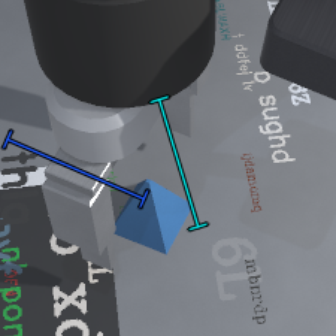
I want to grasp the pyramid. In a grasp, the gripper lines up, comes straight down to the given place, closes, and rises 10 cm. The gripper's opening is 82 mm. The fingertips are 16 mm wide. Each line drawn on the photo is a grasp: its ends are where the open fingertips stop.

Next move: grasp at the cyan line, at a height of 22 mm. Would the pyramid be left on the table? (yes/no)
yes
